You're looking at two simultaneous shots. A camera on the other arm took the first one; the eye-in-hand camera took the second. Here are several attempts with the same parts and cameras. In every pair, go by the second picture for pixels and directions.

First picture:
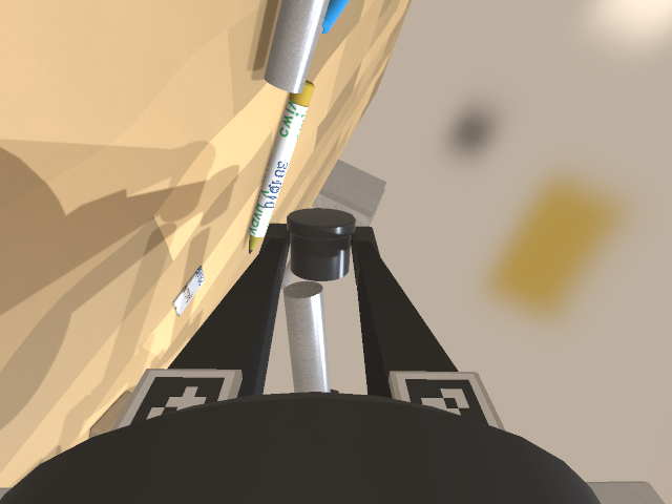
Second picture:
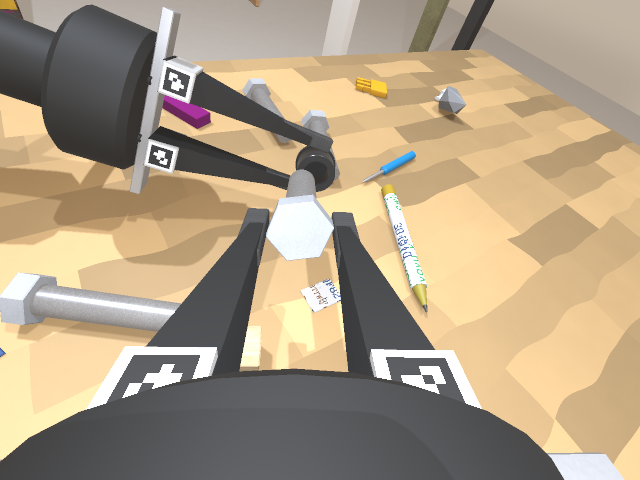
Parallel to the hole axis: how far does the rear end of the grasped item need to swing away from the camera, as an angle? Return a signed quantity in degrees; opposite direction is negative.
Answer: +5.9
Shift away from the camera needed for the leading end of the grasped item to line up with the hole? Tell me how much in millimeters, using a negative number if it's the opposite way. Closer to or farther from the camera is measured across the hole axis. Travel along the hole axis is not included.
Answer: -3.4
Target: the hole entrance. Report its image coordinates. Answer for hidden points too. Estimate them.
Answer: (316, 174)

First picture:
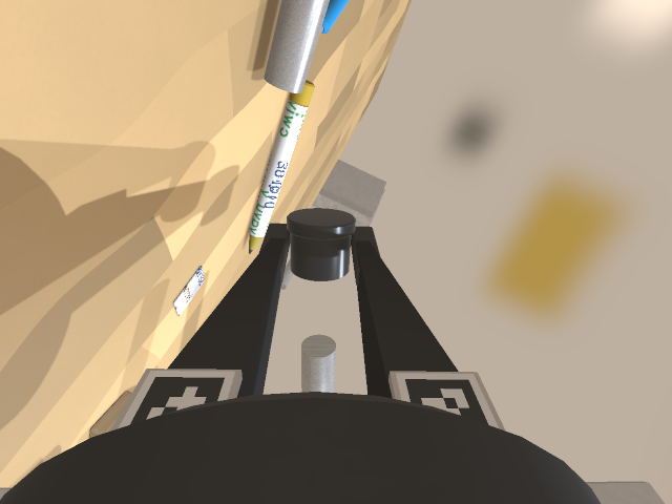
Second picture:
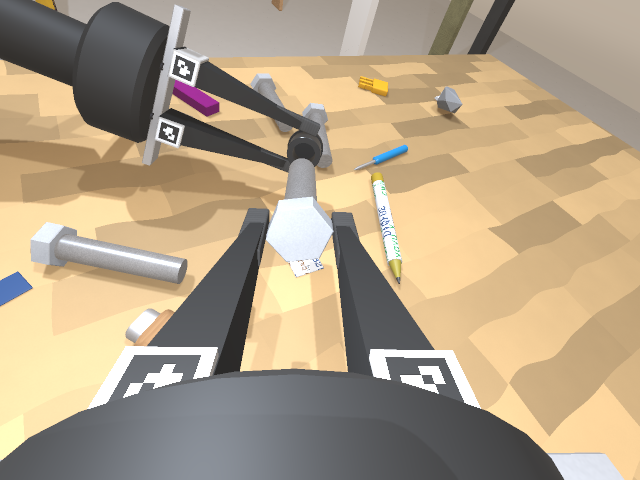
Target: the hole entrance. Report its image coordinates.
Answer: (303, 154)

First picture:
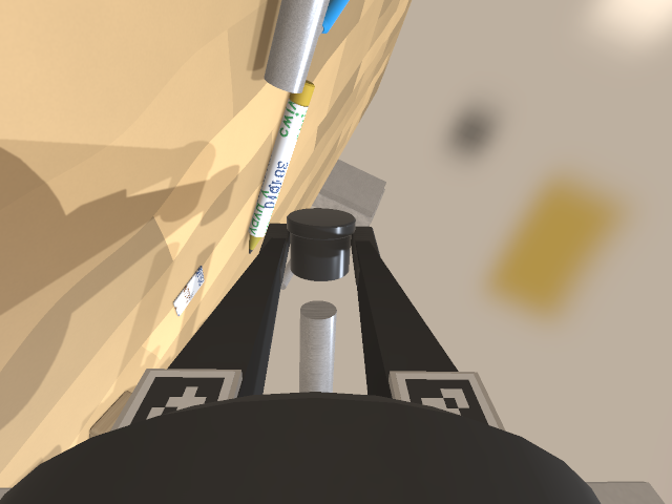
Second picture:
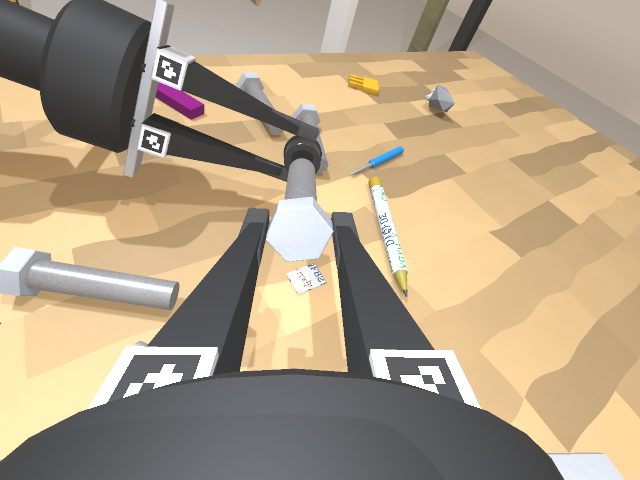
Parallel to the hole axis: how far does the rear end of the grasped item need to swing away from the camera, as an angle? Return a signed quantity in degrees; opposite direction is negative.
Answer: 0.0
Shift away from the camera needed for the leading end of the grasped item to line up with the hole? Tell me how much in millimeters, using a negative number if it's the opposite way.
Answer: 0.0
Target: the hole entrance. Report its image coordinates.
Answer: (302, 162)

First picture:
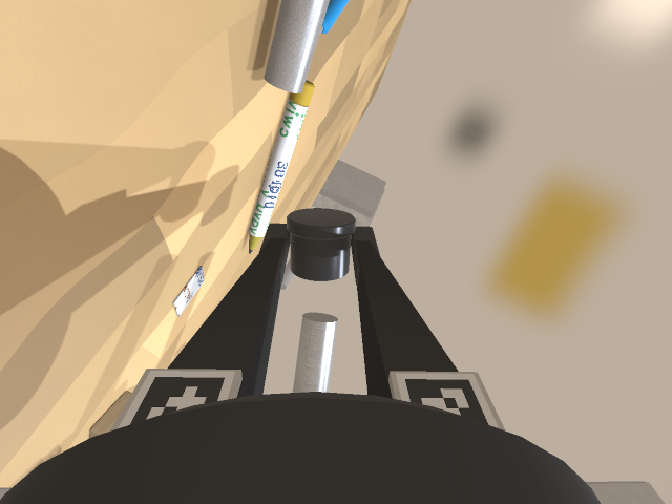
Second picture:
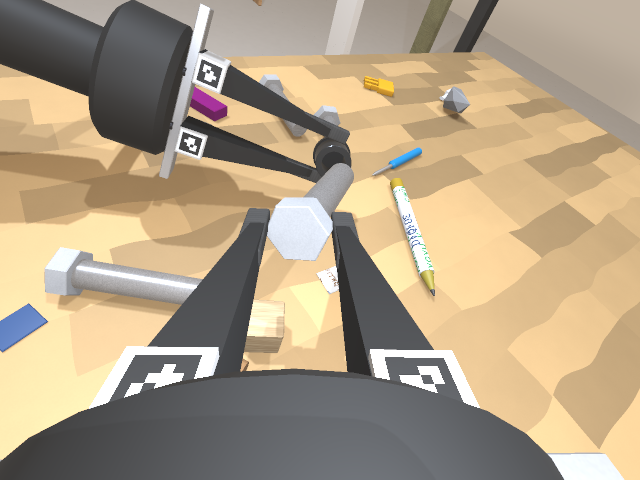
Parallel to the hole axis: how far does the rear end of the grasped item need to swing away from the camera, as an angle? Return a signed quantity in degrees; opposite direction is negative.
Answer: +6.6
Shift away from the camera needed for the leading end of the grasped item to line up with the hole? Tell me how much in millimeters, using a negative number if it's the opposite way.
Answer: -1.0
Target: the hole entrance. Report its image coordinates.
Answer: (333, 163)

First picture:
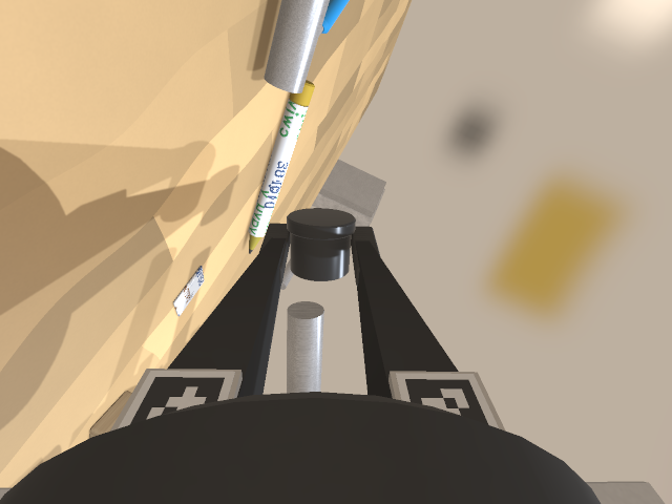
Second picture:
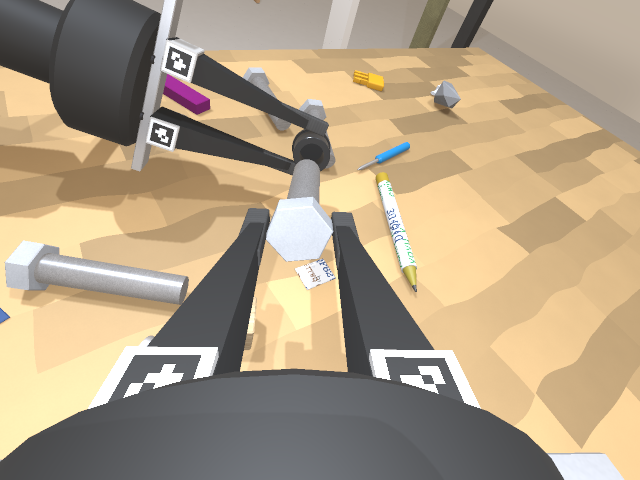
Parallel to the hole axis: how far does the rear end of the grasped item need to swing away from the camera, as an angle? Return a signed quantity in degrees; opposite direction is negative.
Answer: +0.7
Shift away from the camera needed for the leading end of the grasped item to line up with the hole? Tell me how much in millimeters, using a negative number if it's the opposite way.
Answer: -4.9
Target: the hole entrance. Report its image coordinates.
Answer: (311, 156)

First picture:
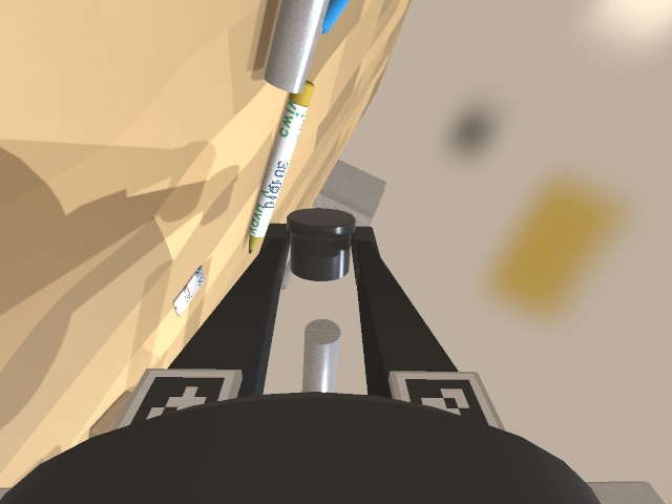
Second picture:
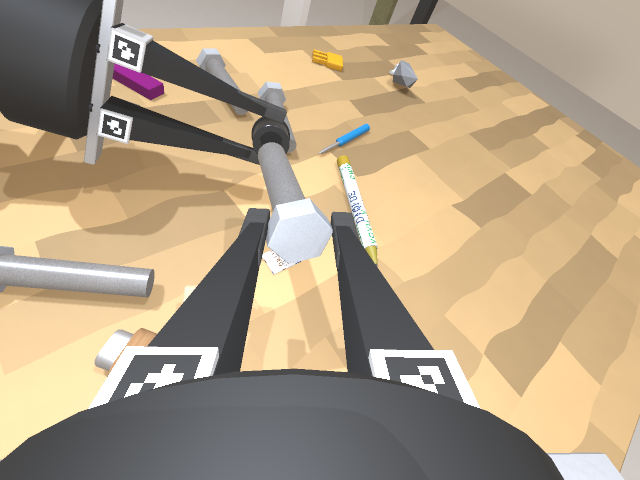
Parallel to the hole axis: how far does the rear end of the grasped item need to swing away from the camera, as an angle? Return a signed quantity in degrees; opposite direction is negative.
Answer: -4.8
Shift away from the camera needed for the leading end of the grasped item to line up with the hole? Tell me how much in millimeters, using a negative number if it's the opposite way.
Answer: +2.6
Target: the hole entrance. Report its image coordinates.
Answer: (271, 143)
